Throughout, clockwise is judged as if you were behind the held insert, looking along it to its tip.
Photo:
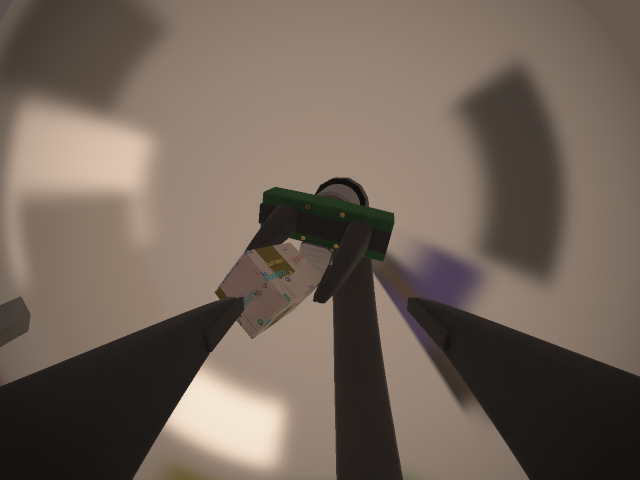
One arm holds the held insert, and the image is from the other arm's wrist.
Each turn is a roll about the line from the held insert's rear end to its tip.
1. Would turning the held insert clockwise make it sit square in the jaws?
Yes
